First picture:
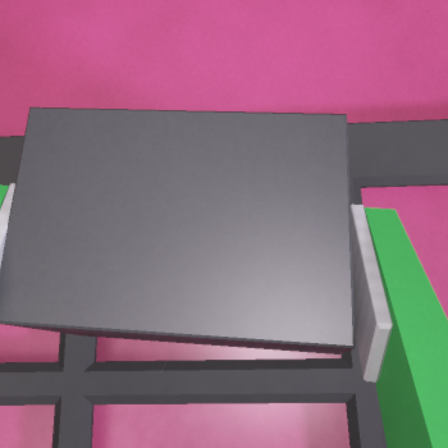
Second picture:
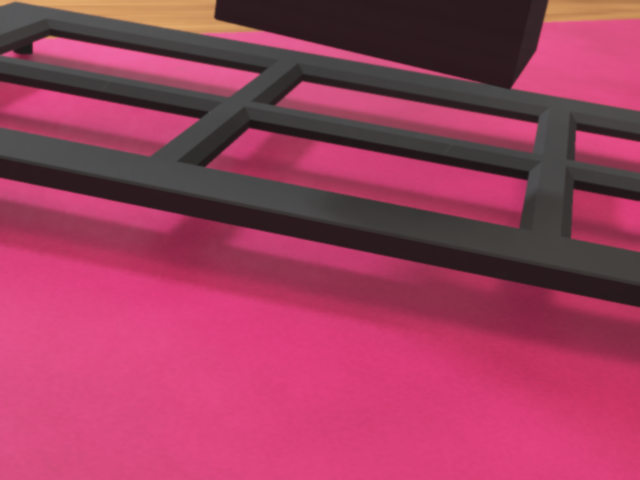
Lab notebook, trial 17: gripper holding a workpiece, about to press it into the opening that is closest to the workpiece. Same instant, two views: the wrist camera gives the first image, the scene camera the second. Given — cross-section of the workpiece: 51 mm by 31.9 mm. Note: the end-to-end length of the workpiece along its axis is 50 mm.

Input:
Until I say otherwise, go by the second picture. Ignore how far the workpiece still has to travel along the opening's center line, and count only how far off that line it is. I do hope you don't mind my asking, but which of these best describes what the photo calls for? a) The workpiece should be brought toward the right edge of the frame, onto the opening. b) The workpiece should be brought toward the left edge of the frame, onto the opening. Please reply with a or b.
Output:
a

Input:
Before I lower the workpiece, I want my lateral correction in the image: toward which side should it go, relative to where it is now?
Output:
The right.

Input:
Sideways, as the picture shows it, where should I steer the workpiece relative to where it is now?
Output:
Further right

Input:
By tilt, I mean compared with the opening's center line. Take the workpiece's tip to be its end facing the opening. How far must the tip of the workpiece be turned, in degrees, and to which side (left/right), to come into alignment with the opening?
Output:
2.2 degrees, right

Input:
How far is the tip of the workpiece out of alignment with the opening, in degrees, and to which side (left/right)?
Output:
2.2 degrees, left

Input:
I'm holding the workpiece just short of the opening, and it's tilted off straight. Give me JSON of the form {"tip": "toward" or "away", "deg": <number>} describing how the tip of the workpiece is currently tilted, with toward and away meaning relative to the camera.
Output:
{"tip": "away", "deg": 1.7}

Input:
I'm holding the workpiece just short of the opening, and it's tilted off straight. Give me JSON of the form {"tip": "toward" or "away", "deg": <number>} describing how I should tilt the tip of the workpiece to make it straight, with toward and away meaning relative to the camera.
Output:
{"tip": "toward", "deg": 1.7}
